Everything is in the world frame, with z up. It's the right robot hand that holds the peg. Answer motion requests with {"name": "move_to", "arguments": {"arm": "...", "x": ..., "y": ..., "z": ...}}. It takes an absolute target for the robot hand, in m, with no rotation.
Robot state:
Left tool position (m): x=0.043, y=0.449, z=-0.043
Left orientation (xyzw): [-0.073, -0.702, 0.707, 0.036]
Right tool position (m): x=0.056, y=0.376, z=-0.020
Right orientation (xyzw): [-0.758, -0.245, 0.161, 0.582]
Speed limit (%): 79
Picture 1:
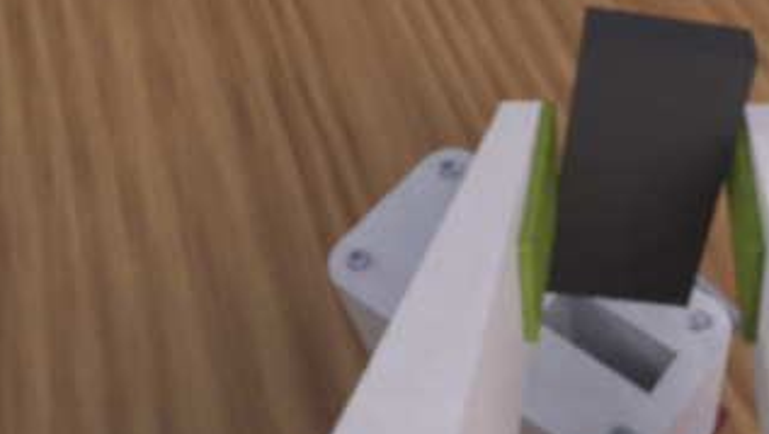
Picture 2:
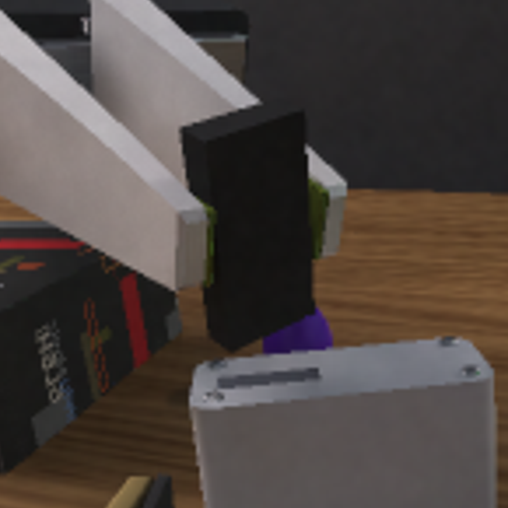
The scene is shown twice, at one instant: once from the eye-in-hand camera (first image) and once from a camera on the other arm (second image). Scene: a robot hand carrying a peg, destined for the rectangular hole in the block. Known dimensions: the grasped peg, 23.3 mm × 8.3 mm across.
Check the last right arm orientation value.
[-0.758, -0.245, 0.161, 0.582]
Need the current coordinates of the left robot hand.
x=0.043, y=0.449, z=-0.043
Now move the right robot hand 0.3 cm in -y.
{"name": "move_to", "arguments": {"arm": "right", "x": 0.056, "y": 0.373, "z": -0.020}}
